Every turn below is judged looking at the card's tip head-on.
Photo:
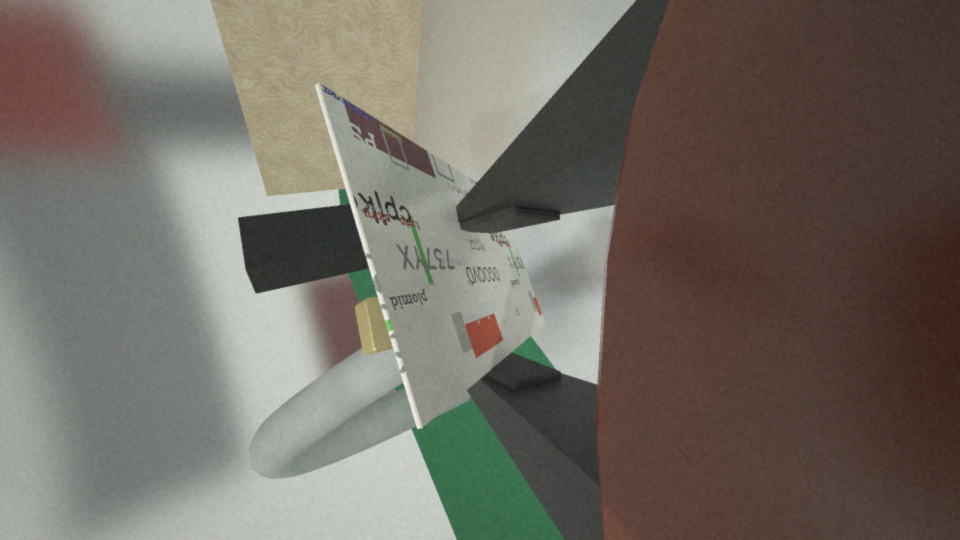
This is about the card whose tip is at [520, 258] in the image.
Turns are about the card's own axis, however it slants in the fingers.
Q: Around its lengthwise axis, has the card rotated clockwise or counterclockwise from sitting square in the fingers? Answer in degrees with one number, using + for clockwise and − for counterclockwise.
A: 20
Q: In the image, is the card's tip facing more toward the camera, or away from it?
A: away
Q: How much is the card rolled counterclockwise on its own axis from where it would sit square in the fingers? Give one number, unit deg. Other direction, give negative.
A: -20
